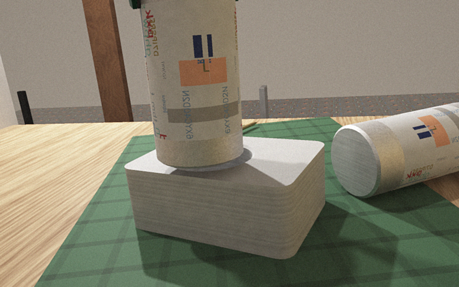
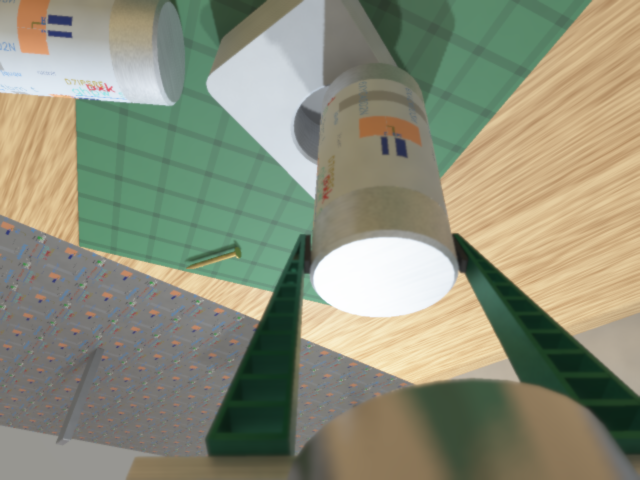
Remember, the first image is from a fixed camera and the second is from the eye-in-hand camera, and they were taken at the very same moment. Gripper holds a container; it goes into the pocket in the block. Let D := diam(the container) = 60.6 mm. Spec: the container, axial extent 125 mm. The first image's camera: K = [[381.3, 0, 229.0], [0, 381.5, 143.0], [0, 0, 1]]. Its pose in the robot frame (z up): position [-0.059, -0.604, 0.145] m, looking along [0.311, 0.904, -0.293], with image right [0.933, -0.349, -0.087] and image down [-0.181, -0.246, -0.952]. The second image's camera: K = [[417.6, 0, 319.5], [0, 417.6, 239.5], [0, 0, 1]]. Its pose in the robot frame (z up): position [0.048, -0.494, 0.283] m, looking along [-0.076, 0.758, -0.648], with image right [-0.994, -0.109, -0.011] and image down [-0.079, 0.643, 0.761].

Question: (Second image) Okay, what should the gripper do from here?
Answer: Shift the container 19.7 mm left and 19.3 mm to the far side. Then slide it straight in.
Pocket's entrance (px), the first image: (211, 155)
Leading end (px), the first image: (200, 154)
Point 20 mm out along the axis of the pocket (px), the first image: (208, 130)
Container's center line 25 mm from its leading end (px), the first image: (197, 120)
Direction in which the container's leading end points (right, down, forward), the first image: [0.06, 0.96, 0.27]
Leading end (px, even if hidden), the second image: (371, 109)
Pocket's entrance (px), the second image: (341, 130)
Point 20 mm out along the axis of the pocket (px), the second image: (342, 149)
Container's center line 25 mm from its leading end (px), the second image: (373, 134)
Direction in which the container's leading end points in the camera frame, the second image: [0.04, -0.77, 0.64]
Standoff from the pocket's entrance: 10.0 mm
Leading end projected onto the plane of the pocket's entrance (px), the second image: (370, 100)
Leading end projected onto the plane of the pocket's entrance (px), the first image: (202, 168)
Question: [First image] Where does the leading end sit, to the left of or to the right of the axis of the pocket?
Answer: Left
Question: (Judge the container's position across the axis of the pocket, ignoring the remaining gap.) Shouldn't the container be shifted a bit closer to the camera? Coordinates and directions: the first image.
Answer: No
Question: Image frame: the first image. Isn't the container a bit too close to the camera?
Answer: Yes
